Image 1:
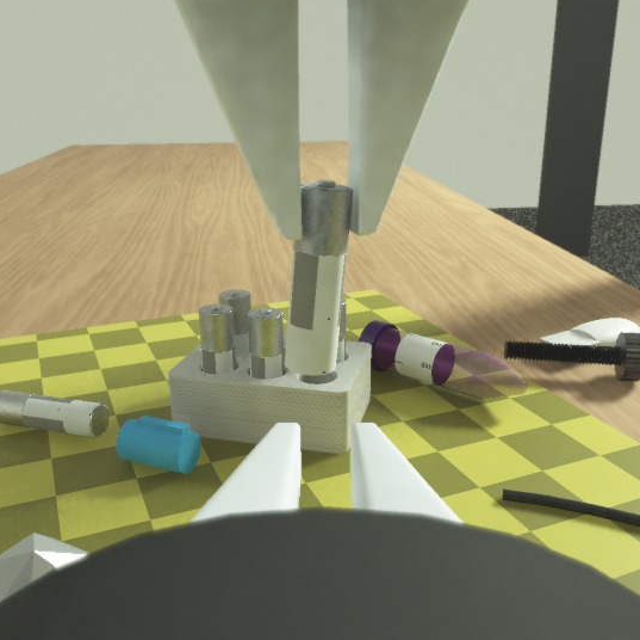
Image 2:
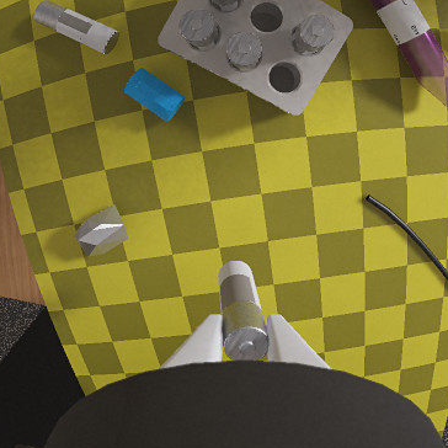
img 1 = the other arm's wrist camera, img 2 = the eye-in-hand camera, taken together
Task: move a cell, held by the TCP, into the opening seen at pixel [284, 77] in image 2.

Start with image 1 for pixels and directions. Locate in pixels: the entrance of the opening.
(317, 375)

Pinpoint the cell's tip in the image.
(309, 366)

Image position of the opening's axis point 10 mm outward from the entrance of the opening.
(317, 353)

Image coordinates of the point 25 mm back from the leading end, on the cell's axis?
(317, 279)

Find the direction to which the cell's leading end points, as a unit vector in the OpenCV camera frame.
[-0.09, 0.95, 0.31]

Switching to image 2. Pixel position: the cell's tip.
(235, 275)

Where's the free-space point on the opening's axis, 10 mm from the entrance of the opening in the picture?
(287, 76)

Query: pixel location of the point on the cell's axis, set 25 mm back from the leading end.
(240, 306)

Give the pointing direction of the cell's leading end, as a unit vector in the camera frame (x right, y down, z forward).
[-0.09, -0.39, 0.91]

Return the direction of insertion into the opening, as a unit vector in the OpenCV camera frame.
[0.00, -0.39, 0.92]

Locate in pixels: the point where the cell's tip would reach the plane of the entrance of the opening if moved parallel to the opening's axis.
(236, 241)

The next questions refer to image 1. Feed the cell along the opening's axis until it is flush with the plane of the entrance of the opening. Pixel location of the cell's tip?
(311, 491)

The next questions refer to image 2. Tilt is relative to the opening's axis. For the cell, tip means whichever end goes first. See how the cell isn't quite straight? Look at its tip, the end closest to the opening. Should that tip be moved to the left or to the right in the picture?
Right

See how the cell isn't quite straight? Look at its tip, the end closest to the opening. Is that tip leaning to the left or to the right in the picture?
Left

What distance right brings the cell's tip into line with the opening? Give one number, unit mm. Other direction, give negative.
22.7

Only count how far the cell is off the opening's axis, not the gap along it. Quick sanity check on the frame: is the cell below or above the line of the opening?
Below

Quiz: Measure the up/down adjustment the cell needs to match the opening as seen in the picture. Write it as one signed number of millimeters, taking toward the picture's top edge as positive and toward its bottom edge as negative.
+82.1 mm

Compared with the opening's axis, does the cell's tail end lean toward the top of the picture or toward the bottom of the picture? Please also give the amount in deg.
0°

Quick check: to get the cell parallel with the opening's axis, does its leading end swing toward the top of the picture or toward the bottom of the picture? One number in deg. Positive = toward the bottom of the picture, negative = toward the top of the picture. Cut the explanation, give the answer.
0
